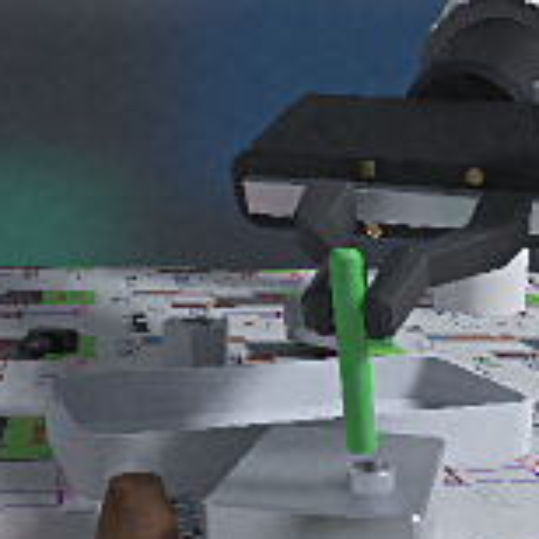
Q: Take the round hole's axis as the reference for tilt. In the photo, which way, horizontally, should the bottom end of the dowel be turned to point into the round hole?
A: Left
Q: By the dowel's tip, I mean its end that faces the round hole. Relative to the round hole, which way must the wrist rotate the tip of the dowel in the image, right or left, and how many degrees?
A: Left, 6 degrees
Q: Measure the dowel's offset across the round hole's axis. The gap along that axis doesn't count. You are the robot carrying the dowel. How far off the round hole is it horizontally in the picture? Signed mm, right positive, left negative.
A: -2 mm
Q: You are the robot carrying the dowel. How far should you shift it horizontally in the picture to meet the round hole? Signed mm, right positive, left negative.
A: +2 mm
